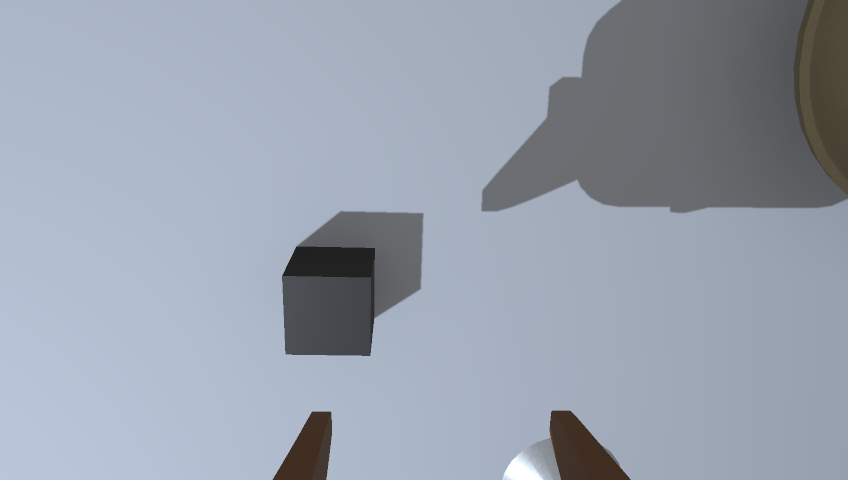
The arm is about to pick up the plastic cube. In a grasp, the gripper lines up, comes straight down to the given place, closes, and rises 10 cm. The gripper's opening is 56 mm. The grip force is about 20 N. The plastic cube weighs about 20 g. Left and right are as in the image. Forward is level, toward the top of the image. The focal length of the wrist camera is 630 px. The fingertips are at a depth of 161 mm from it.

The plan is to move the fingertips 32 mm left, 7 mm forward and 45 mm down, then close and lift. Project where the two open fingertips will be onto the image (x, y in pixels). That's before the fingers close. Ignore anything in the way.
(243, 320) and (420, 320)

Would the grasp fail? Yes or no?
Yes

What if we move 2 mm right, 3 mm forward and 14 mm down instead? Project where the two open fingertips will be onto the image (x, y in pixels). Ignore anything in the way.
(345, 381) and (547, 380)

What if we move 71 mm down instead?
(353, 304) and (507, 304)

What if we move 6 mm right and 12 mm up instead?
(352, 450) and (586, 449)
